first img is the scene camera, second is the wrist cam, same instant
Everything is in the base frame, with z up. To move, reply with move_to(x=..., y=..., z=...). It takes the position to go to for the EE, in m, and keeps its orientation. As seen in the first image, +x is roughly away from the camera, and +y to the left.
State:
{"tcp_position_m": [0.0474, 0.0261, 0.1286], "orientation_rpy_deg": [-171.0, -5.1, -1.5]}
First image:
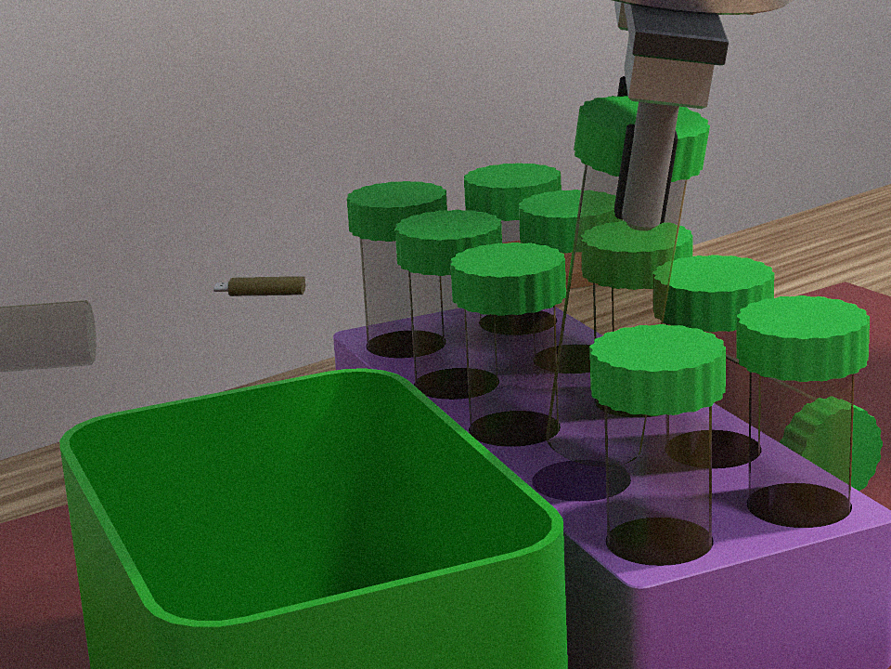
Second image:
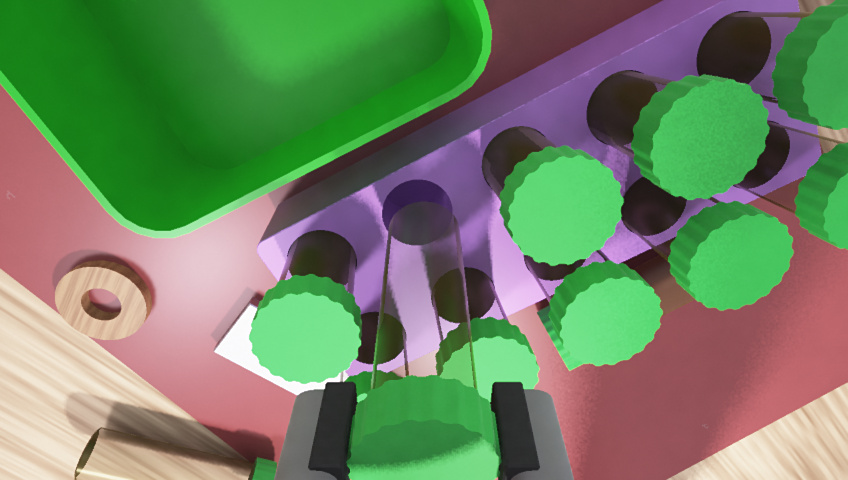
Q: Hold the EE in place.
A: move_to(x=0.0474, y=0.0261, z=0.1286)
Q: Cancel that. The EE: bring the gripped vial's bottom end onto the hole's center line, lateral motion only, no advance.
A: move_to(x=0.0458, y=0.0296, z=0.1286)
